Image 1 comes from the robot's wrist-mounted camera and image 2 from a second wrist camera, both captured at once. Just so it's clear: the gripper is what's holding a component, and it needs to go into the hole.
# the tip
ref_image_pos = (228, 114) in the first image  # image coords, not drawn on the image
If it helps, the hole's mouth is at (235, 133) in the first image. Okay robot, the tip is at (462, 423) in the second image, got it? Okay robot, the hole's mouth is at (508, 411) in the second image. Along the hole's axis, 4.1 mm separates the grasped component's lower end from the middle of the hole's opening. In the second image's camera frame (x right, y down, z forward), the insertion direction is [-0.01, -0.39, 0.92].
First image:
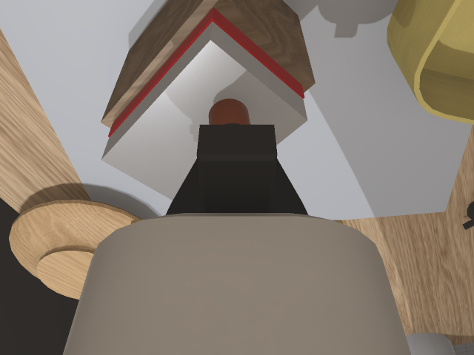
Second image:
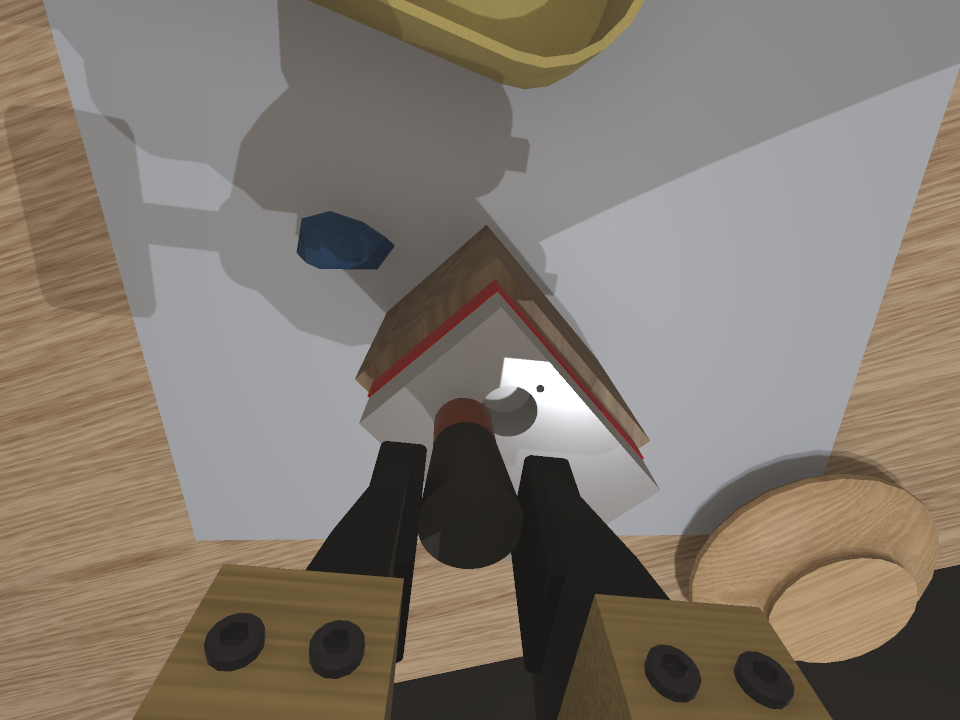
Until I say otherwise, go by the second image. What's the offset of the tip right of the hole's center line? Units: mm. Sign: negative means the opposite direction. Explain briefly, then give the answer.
Tip at (462, 423), hole at (508, 411)
Gap along the axis ≈ 4.1 mm
Pushed straight in, it lands at (462, 415)
Its miss has a component of 46.1 px left
Scale that way ≈ 3.87 px/mm
Offset = 46.1 / 3.87 = 11.9 mm
=> -11.9
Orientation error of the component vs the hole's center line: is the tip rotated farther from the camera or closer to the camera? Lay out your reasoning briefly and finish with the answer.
Tip at (462, 423)
30 mm back along its center line: (468, 490)
If it were straight, that would be at (462, 500)
The difference has a component of 9.8 px closer to the camera
At about 4.2 px/mm, that's 9.8 / 4.2 = 2.3 mm
Its tail end leans asin(2.3 / 30) = 4° that way, so its tip points farther from the camera
=> Farther
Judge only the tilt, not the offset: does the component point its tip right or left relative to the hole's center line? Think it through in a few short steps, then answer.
Tip at (462, 423)
30 mm back along its center line: (468, 490)
If it were straight, that would be at (462, 500)
The difference has a component of 6.7 px right
At about 5.15 px/mm, that's 6.7 / 5.15 = 1.3 mm
Its tail end leans asin(1.3 / 30) = 2° that way, so its tip points left
=> Left
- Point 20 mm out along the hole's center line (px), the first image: (234, 167)
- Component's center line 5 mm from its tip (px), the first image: (229, 122)
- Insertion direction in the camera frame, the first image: [0.00, -0.69, 0.73]
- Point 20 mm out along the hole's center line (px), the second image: (516, 455)
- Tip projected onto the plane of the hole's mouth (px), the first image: (228, 107)
